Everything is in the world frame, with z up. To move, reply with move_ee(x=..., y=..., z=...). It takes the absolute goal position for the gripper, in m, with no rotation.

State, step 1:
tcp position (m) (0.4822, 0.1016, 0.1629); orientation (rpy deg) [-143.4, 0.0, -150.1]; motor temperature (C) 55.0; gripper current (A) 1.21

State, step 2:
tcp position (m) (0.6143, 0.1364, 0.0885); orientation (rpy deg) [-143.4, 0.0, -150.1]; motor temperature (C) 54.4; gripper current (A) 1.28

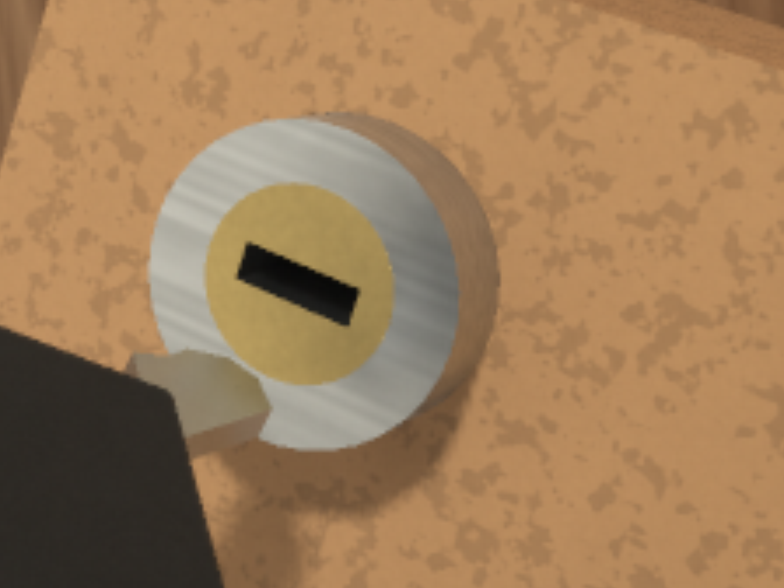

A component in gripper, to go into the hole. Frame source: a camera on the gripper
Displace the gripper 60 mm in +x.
move_ee(x=0.6743, y=0.1364, z=0.0885)
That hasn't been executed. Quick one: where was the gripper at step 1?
(0.4822, 0.1016, 0.1629)
